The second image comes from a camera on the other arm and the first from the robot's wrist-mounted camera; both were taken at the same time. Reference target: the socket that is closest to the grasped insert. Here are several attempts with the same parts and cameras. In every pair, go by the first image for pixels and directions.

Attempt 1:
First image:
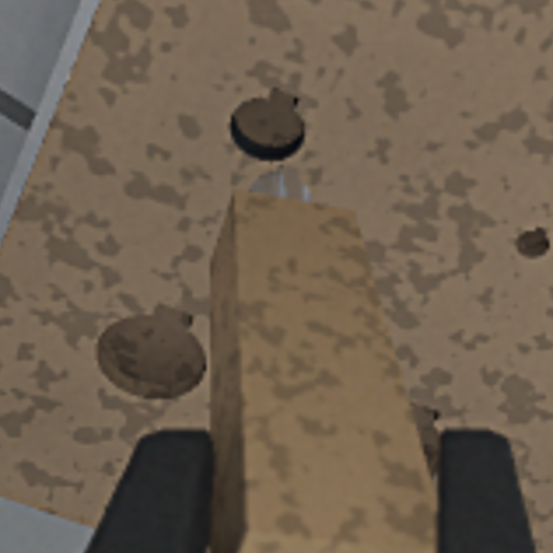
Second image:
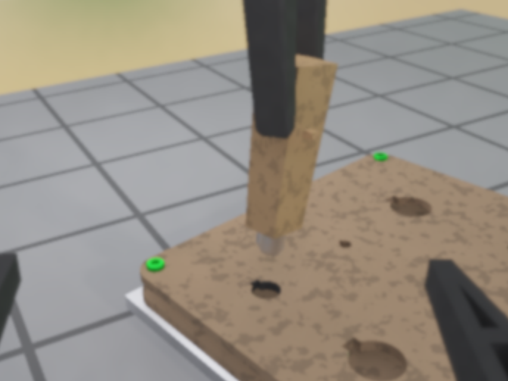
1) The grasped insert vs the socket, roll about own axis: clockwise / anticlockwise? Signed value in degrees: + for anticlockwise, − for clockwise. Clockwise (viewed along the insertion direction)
7
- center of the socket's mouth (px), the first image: (267, 129)

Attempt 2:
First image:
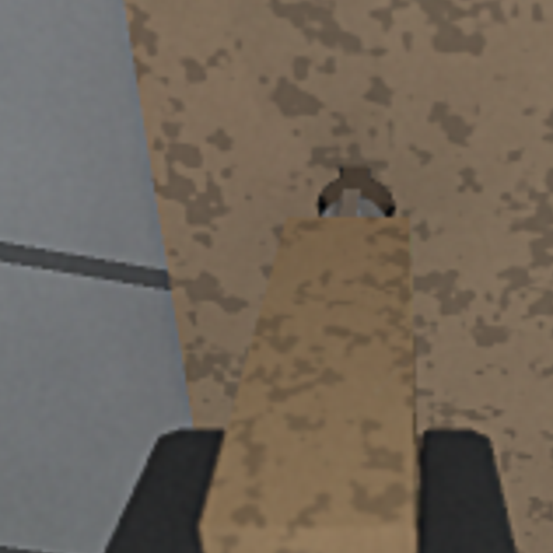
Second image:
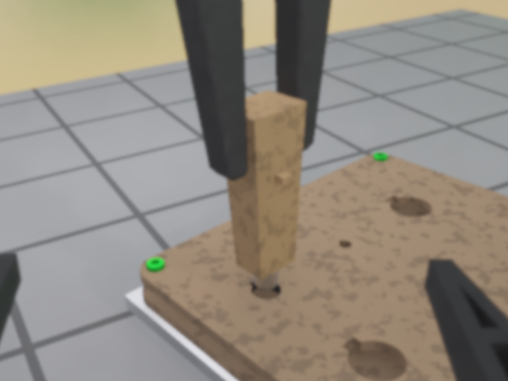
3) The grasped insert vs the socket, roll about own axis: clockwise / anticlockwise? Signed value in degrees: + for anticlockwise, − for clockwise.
0
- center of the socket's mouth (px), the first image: (356, 207)

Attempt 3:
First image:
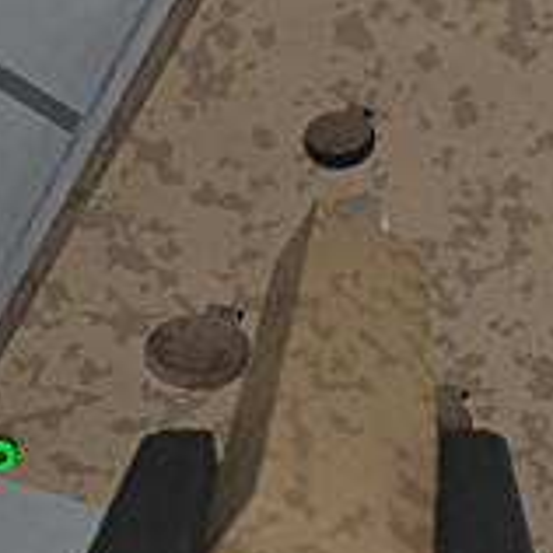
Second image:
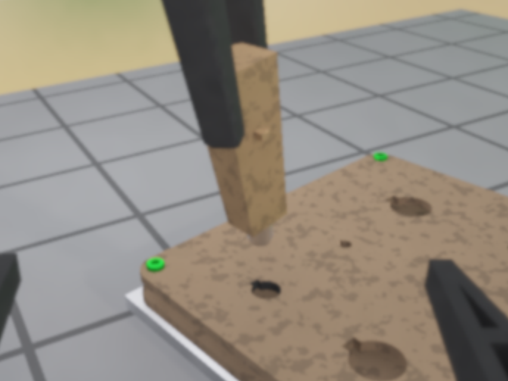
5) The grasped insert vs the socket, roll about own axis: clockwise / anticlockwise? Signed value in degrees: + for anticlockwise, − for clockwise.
0
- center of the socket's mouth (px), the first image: (339, 140)

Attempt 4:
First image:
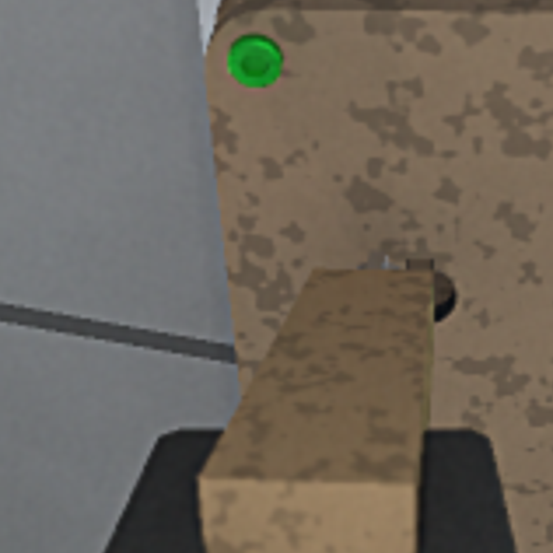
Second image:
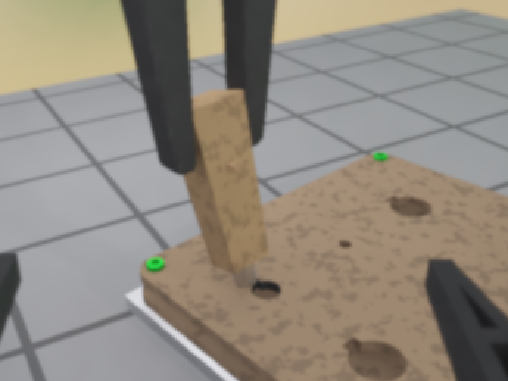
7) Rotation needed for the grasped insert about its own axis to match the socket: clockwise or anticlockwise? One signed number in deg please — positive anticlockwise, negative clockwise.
-1
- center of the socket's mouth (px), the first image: (420, 296)
